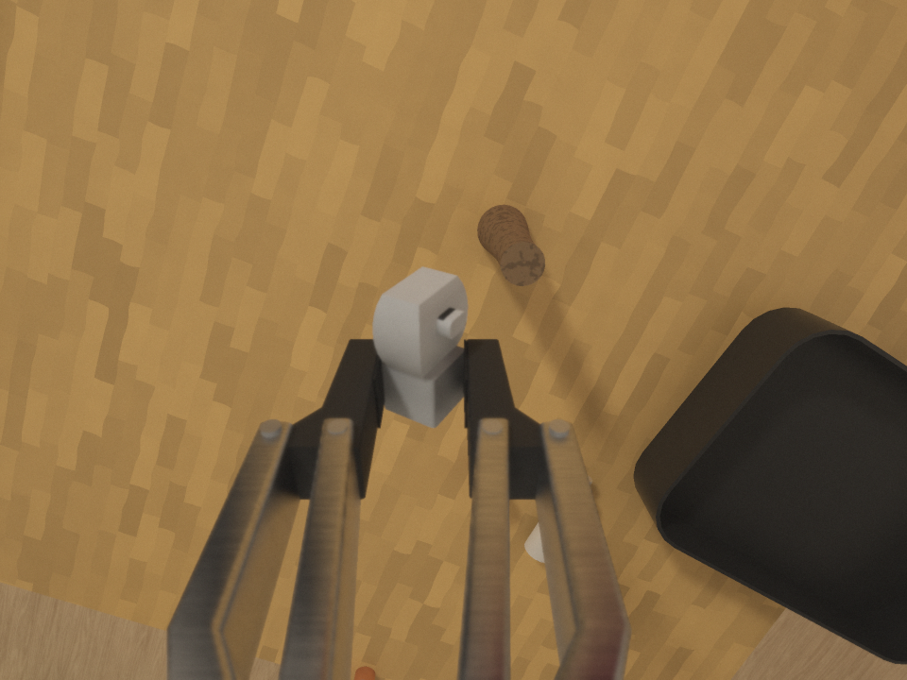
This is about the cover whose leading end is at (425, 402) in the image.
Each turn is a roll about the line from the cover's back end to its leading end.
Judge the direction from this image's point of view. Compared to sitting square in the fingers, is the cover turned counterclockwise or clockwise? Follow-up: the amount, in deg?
Clockwise, 30°

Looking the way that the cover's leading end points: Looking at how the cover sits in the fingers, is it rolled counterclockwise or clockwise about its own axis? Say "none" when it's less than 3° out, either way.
Clockwise

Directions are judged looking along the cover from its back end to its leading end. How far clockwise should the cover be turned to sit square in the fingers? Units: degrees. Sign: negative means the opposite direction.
-30

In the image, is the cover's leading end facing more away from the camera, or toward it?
Away
